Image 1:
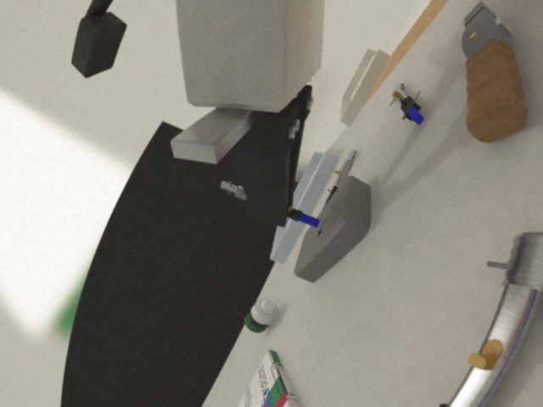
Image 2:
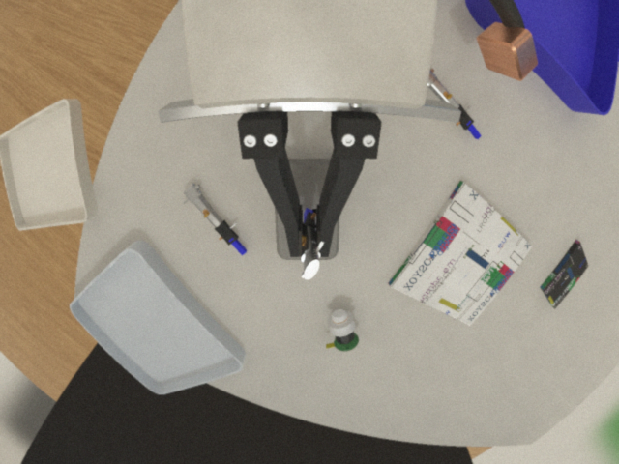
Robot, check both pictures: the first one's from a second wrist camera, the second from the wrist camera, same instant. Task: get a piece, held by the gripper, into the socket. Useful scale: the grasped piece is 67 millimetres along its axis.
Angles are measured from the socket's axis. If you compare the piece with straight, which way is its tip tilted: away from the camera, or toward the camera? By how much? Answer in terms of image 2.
Toward the camera, 5.1 degrees
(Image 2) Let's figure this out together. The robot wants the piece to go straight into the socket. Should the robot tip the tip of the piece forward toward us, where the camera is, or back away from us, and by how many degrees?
Back away from us, 5.1 degrees.
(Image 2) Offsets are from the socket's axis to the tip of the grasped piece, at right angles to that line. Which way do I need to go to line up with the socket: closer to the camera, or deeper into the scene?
Deeper into the scene.
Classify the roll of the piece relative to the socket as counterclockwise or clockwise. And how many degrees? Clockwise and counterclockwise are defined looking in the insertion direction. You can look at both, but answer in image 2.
Hard to tell from this view: probably between 30.0 degrees clockwise and 7.0 degrees counterclockwise. A closer look or another angle would help.
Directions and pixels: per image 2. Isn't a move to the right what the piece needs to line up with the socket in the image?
Yes
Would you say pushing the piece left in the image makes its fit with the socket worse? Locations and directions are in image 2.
Yes
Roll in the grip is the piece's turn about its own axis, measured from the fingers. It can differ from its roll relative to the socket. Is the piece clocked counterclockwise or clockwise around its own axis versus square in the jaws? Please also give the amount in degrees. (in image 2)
Can't tell exactly from this view: probably between 49.0 degrees clockwise and 11.0 degrees clockwise. A closer look or another angle would help.
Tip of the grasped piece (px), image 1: (318, 223)
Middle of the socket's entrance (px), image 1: (319, 232)
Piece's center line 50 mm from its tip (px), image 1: (246, 195)
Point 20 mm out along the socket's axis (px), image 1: (291, 219)
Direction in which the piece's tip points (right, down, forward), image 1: [0.93, 0.36, -0.04]
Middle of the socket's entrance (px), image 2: (315, 212)
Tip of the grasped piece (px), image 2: (308, 211)
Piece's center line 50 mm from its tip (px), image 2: (310, 250)
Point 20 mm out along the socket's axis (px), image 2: (317, 222)
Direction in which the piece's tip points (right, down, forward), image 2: [-0.03, -0.46, 0.89]
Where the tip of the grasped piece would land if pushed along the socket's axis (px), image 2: (308, 210)
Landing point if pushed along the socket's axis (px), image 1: (321, 225)
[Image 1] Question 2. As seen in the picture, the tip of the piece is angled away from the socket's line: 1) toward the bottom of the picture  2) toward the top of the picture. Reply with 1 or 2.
2
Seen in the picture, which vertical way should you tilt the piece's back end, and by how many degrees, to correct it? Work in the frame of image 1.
Up, 4.3°
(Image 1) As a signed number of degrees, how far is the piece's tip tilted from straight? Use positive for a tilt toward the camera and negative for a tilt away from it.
+2.9°
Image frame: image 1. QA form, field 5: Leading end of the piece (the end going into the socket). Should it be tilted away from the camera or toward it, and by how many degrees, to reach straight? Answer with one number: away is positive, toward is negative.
2.9°
